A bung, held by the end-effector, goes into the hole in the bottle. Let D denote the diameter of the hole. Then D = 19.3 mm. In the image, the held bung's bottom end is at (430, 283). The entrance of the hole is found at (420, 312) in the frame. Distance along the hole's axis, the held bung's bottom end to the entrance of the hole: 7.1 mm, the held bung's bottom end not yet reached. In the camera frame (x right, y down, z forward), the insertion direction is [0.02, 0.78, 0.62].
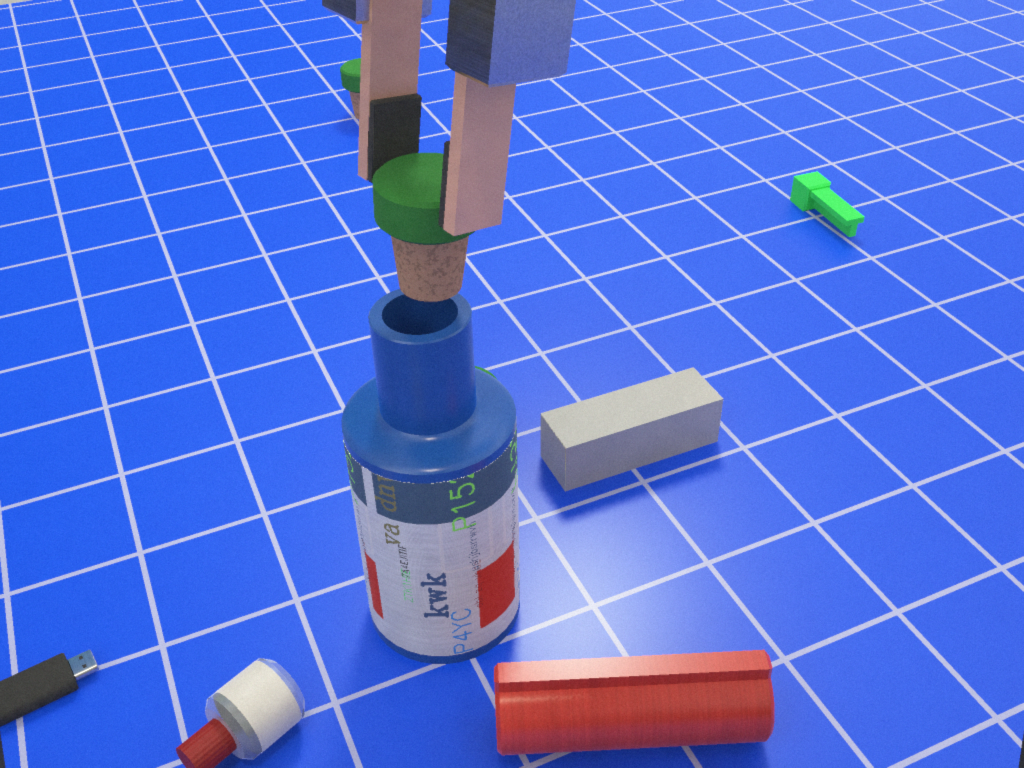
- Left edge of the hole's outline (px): (381, 315)
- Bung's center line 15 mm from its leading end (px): (429, 231)
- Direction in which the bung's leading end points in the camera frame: [-0.04, 0.78, 0.62]
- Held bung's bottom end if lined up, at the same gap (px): (417, 288)
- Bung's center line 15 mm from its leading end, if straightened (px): (426, 231)
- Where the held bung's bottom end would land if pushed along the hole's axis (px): (432, 307)
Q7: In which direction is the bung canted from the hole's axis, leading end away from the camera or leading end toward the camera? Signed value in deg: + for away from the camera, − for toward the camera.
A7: 0
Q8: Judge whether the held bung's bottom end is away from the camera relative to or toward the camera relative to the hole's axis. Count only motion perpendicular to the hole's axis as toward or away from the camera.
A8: Away
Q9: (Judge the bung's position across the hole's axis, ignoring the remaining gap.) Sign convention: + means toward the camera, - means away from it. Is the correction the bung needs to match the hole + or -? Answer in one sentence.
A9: The correction is +.
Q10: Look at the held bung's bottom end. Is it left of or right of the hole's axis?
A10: Right
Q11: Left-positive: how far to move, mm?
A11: 3.2 mm
